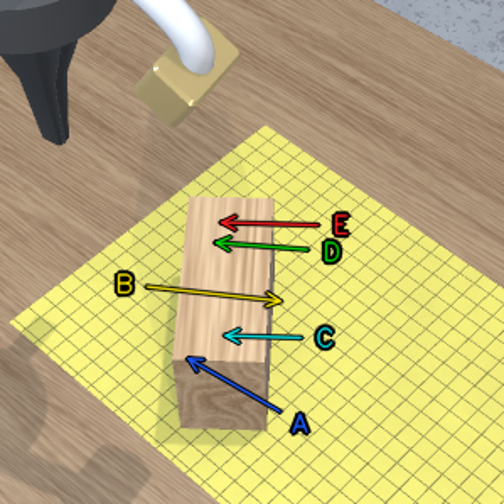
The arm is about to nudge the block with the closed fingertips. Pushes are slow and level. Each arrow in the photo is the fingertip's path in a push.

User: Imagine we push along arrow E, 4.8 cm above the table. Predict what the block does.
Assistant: It slides, and turns counterclockwise by about 25° (seen from above).
